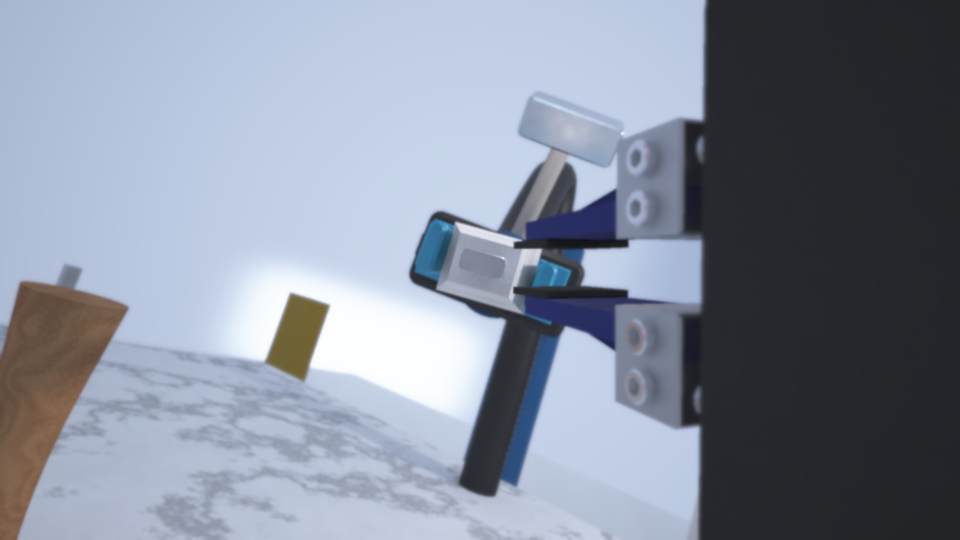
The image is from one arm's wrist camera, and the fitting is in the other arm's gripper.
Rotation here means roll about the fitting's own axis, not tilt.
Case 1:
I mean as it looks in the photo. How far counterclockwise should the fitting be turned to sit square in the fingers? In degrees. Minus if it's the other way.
-5
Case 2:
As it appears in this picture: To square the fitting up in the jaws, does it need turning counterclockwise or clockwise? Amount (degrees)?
5° clockwise
